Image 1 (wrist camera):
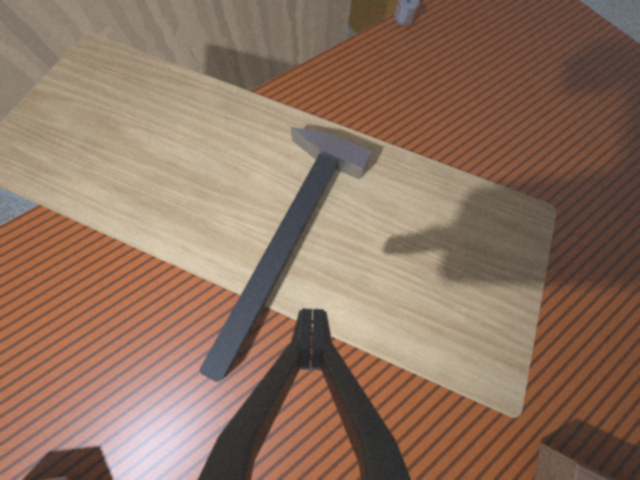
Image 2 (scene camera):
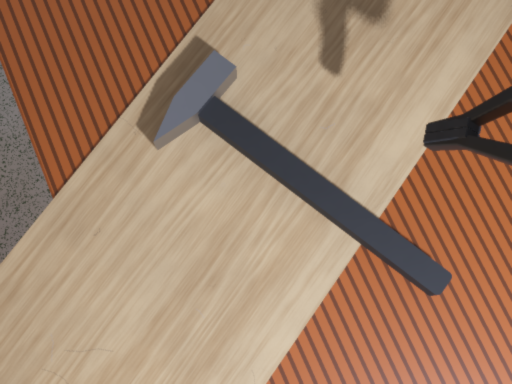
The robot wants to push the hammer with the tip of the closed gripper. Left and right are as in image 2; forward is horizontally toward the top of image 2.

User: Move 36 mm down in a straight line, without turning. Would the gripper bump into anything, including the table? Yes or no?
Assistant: No
